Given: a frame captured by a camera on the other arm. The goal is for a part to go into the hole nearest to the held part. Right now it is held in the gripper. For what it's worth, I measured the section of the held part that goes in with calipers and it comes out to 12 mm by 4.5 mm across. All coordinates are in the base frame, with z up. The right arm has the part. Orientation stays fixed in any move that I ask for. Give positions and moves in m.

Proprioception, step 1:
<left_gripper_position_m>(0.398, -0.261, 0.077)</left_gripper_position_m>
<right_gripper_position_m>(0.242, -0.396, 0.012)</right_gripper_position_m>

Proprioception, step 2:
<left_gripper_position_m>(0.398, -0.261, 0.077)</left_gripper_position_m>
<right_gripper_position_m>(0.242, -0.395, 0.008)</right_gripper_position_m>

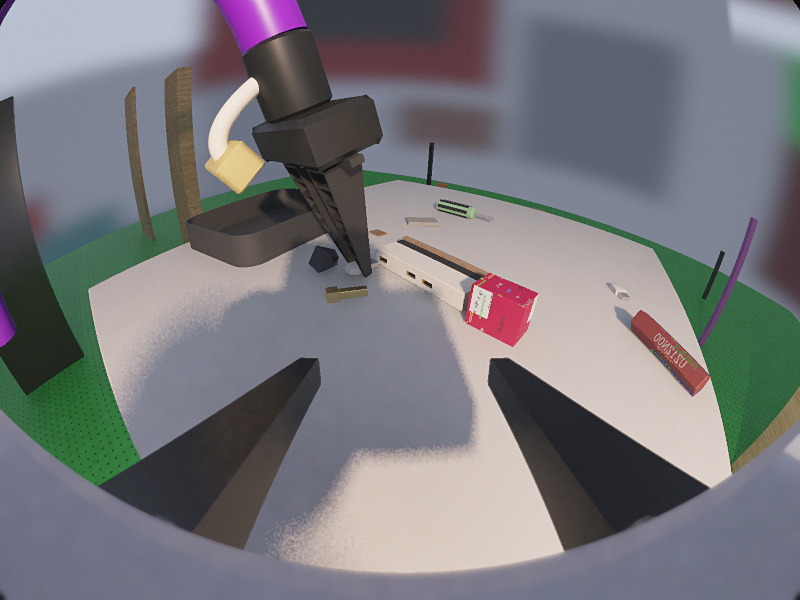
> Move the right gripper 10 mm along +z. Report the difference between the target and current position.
(0.000, 0.000, 0.010)
